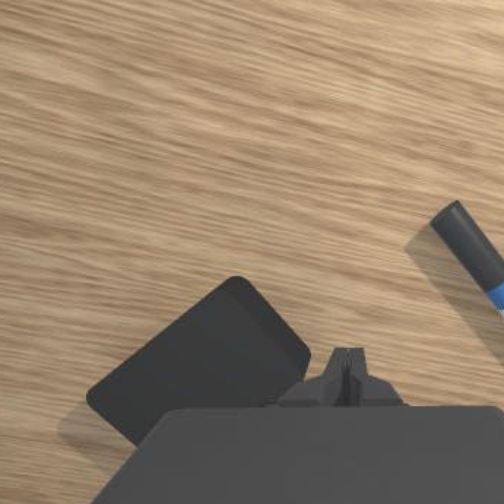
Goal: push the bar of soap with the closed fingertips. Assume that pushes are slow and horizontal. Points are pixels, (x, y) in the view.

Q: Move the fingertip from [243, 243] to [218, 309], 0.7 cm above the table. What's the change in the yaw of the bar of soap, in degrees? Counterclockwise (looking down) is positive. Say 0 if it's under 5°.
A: 0
